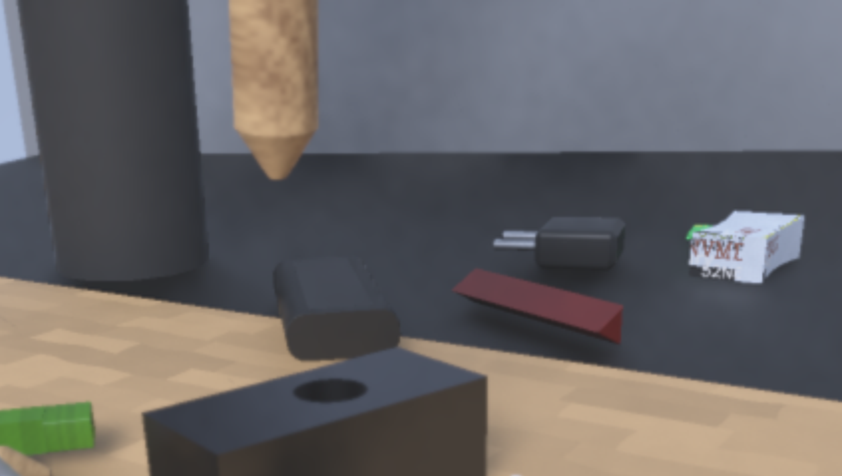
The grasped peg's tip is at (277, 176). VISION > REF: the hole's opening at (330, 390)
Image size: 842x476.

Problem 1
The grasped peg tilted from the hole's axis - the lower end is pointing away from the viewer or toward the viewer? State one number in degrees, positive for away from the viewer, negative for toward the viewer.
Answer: 8
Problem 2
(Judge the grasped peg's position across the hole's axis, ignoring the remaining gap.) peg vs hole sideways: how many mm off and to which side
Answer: 8 mm, left
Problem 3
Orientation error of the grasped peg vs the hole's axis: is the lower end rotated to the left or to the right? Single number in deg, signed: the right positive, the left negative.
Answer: -2
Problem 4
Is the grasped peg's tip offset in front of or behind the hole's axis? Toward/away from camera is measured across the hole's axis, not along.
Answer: In front
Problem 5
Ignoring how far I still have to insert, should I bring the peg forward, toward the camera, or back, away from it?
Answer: I should bring it back.
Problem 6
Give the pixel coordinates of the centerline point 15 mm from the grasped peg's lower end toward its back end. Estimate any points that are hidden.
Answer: (275, 92)
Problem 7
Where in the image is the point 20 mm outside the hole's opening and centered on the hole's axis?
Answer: (325, 297)
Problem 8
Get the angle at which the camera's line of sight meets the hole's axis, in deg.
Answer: 71
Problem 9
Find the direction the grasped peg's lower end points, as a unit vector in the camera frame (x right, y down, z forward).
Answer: [-0.01, 0.85, 0.52]
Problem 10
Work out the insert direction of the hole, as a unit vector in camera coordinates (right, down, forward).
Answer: [0.04, 0.92, 0.39]
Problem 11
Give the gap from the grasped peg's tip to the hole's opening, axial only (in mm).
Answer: 46
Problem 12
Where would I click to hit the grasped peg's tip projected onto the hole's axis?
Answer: (319, 166)
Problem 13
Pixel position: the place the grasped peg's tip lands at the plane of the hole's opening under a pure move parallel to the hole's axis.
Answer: (292, 410)
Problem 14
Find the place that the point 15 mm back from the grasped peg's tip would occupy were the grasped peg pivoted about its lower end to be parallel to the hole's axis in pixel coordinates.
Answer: (272, 90)
